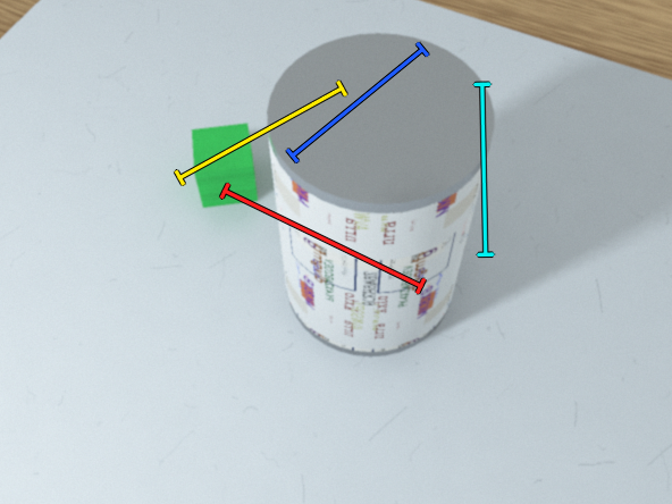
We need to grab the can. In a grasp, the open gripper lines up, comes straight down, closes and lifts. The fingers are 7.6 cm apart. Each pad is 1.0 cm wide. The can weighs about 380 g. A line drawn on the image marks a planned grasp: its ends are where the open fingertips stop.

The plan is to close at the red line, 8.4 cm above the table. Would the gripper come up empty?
Yes.
